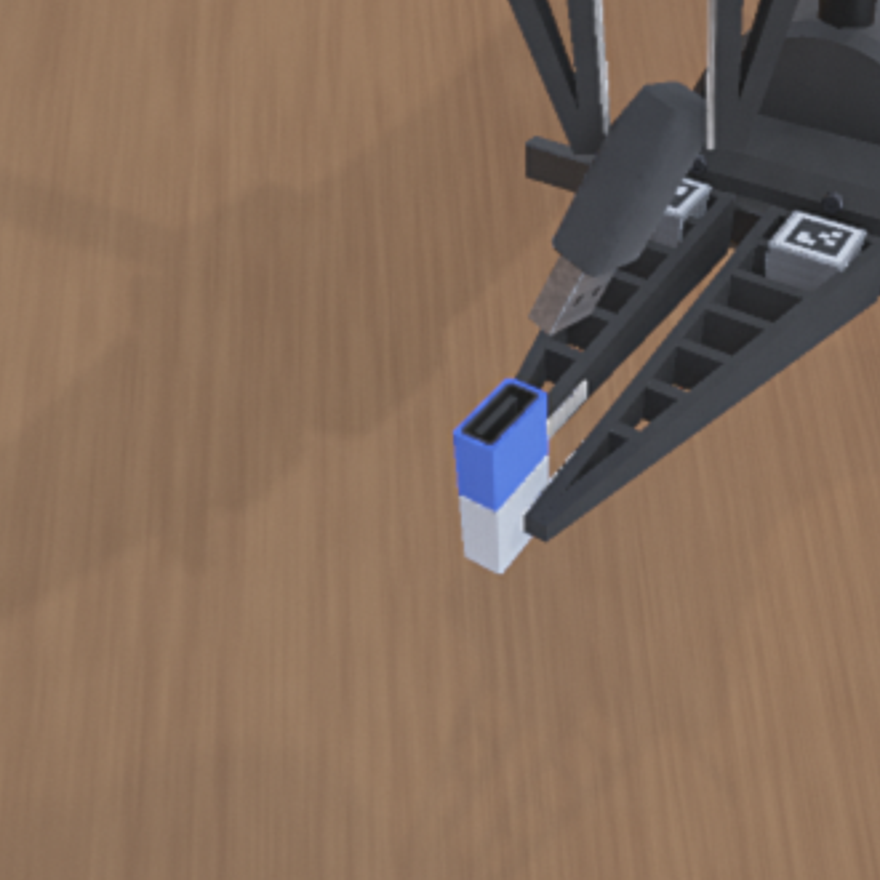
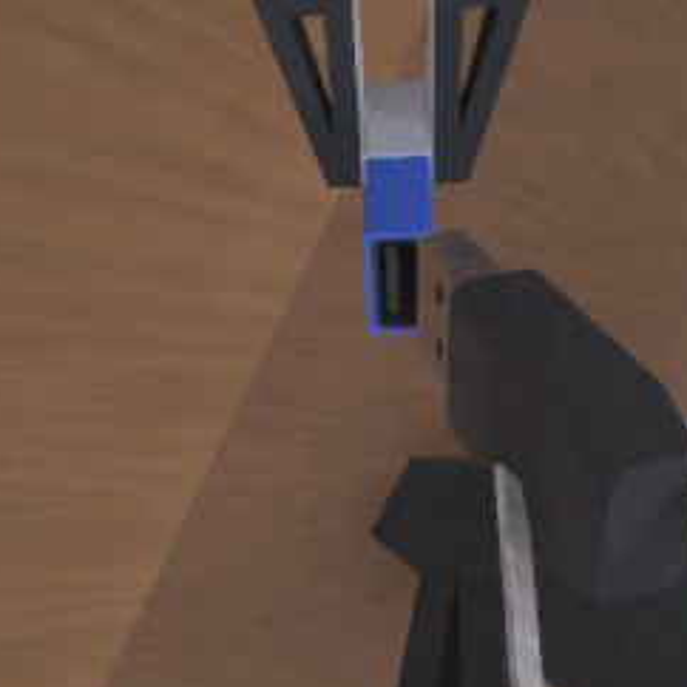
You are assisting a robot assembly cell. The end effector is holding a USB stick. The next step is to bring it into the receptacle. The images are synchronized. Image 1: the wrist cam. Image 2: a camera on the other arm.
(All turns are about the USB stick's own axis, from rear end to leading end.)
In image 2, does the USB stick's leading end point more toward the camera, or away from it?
Away

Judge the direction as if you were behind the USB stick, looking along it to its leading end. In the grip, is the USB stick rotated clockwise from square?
Yes

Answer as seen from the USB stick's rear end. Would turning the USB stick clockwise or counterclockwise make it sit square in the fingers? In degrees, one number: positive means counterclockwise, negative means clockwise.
30

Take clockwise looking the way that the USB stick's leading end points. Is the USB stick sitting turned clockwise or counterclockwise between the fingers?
Clockwise
